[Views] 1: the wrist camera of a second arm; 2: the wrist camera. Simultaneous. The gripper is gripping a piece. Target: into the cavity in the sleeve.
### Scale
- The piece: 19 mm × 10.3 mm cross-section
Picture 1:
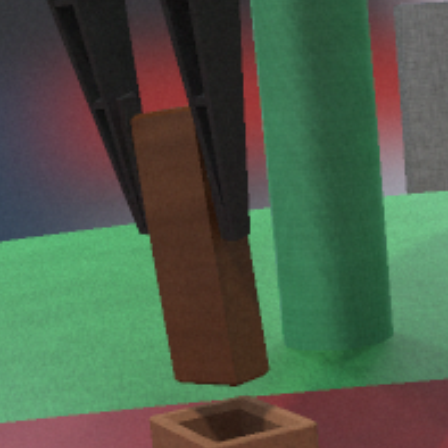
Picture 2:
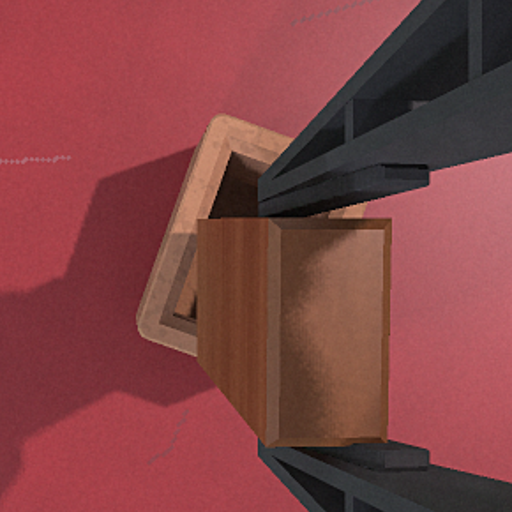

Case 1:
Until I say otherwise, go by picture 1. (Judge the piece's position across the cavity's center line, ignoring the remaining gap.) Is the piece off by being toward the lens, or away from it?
Away from the lens, 6.4 mm.
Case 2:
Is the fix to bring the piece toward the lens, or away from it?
Toward the lens, 6.4 mm.
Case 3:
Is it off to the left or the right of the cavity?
left
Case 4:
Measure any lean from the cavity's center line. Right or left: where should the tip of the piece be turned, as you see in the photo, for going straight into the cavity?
left
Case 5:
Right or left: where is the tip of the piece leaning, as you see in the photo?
right
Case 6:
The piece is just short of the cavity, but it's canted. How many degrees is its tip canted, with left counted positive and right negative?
-4°
